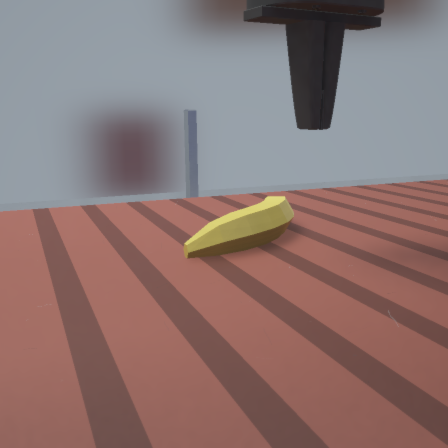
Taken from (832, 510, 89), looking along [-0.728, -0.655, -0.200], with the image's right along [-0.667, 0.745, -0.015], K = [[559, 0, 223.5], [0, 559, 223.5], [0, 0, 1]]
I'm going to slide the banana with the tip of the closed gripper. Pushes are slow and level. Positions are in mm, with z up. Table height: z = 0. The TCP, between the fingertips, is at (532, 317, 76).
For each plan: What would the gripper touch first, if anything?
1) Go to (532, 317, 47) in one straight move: Nothing
